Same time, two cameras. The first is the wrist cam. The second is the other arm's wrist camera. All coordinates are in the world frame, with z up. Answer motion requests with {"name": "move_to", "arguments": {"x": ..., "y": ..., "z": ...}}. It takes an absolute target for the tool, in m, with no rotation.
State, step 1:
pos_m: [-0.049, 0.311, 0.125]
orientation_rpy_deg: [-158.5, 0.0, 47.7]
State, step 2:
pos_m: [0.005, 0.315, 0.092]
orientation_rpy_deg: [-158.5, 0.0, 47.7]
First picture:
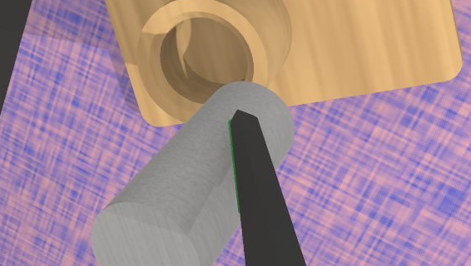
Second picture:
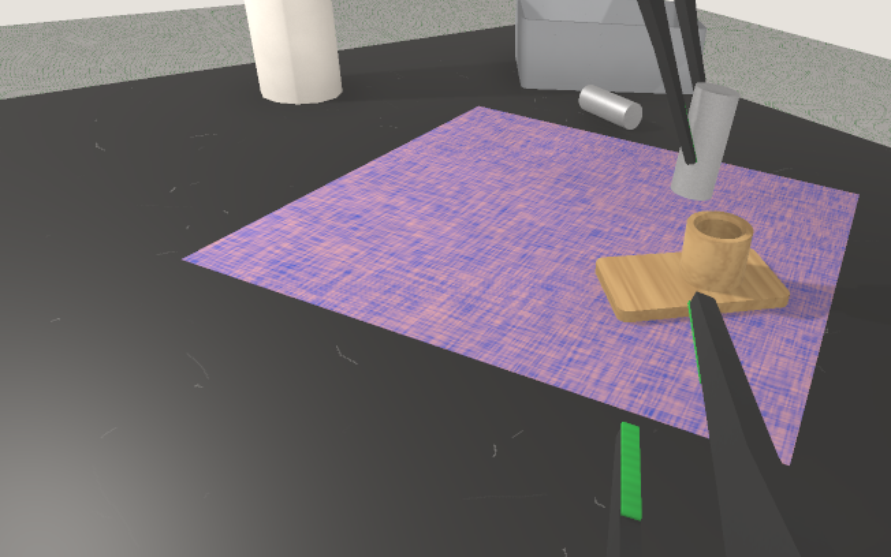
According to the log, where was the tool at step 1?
[-0.049, 0.311, 0.125]
